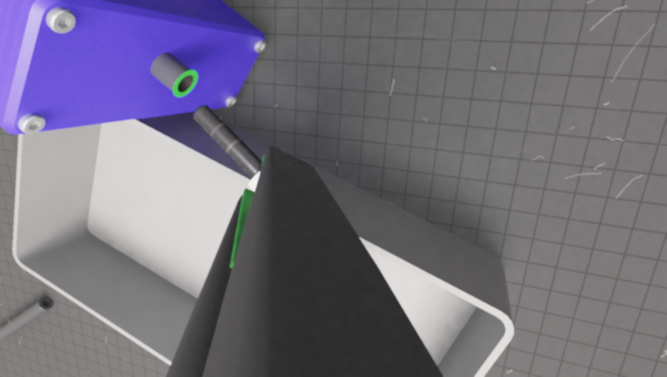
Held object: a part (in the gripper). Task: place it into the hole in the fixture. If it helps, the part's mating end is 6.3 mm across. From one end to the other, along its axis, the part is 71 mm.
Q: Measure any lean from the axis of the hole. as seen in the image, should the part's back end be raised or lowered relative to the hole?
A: it should be raised.

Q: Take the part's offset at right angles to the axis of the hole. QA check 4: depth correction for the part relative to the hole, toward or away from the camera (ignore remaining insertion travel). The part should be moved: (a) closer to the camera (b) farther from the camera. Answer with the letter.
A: a

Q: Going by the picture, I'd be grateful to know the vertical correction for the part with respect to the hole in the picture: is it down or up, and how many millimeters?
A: Up, 4.0 mm

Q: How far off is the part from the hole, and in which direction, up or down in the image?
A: 4.0 mm down

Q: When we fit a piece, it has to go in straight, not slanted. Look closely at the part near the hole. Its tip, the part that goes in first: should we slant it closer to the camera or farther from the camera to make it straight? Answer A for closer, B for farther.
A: B

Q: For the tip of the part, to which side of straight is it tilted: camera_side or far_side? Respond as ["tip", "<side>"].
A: ["tip", "camera_side"]
